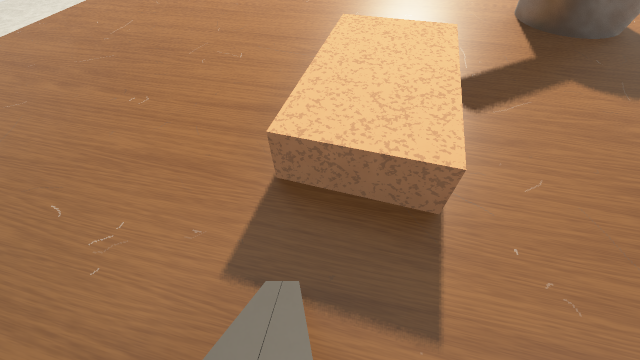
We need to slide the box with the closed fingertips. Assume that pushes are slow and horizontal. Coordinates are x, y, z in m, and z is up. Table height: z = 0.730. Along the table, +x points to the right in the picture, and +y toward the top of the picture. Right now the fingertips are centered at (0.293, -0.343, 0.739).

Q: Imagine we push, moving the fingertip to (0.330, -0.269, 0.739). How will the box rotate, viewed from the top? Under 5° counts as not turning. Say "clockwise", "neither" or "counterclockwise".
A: neither

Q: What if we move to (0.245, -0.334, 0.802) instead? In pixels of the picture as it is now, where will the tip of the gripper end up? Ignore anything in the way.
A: (62, 168)

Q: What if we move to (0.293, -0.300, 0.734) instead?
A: (291, 207)
